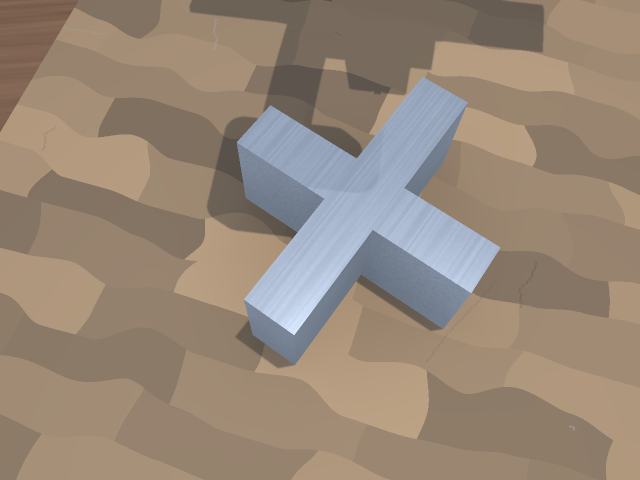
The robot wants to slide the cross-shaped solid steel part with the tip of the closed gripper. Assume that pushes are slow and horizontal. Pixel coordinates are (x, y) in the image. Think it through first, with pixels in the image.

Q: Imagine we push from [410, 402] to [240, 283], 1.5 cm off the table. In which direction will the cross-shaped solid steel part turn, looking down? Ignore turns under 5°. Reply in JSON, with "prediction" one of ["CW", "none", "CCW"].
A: Center of mass: [359, 220]
Looking along the push, its line passes 3.7 cm left of the center of mass.
Pushing on the left turns it clockwise.
Answer: {"prediction": "CW"}
